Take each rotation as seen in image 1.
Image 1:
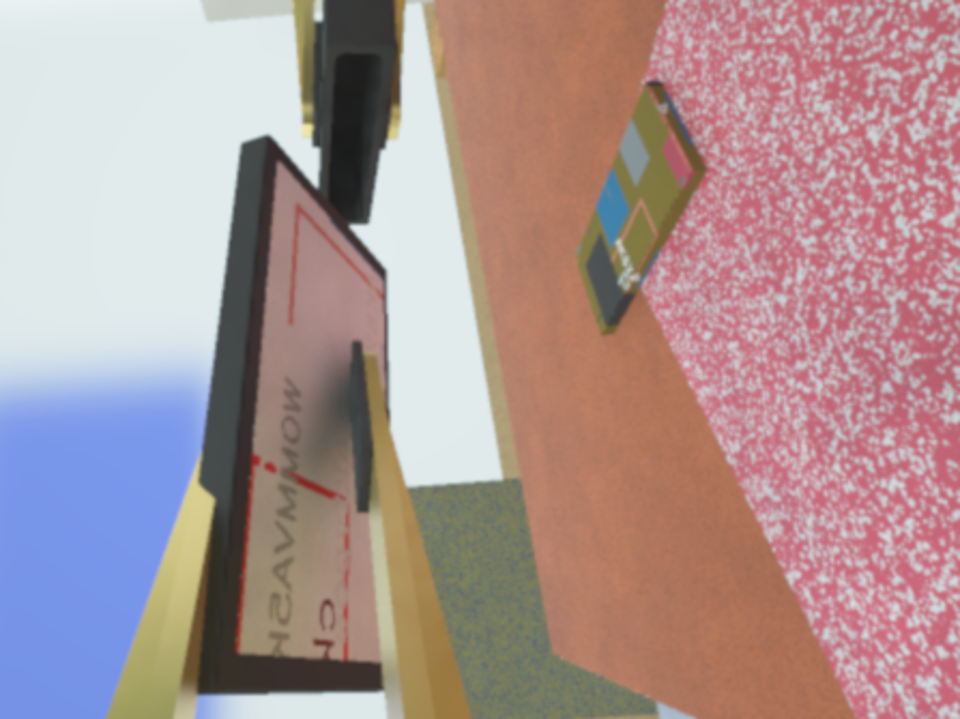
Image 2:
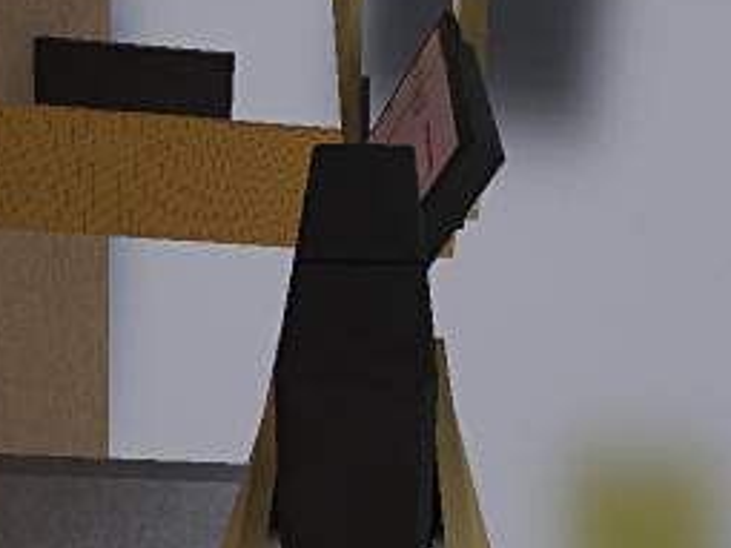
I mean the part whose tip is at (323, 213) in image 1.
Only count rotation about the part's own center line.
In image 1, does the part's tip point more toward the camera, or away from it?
Away

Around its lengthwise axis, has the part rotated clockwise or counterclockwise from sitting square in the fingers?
Counterclockwise
